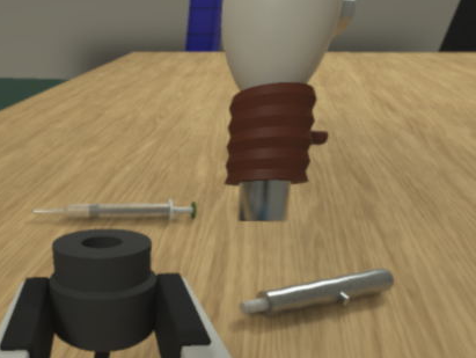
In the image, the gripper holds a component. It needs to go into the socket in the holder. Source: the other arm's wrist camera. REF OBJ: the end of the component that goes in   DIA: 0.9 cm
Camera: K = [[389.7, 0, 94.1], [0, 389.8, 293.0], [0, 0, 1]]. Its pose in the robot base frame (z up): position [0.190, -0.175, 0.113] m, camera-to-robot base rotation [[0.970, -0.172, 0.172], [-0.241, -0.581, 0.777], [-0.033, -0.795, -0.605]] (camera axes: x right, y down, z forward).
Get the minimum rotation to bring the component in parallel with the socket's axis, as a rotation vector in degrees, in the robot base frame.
[13, -6, 1]
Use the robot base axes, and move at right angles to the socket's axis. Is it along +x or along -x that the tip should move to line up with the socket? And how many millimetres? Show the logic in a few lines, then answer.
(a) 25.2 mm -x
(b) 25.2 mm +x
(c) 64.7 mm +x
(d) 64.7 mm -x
Move right ≈ -33.6 mm, along [0.91, -0.41, 0.04]
Move farther from the camera ≈ 13.1 mm, along [0.41, 0.89, -0.22]
x: -33.6 × 0.91 + 13.1 × 0.41 = -25.2 mm
So: a
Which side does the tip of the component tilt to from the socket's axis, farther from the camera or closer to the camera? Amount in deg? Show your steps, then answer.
If it were straight, the component would be seen about 76° from end-on
It's seen about 90° from end-on
Its rear end leans 90 - 76 = 14° farther from the camera, so its tip points closer to the camera
So: Closer, 14°
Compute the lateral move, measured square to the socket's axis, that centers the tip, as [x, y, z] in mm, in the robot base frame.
[-25.3, 25.4, -4.3]
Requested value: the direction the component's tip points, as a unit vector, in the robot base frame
[-0.14, -0.43, -0.89]
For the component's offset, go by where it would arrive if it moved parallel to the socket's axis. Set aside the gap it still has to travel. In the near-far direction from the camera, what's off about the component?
It's too near the camera.
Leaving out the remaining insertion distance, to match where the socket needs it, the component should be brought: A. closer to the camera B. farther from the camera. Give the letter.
B
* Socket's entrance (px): [101, 241]
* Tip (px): [261, 221]
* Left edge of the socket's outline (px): [81, 241]
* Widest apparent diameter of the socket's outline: 41 px
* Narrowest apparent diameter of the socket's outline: 12 px
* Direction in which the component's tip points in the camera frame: [-0.01, 0.98, 0.18]
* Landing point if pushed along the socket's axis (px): [255, 264]
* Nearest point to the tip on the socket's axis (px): [100, 206]
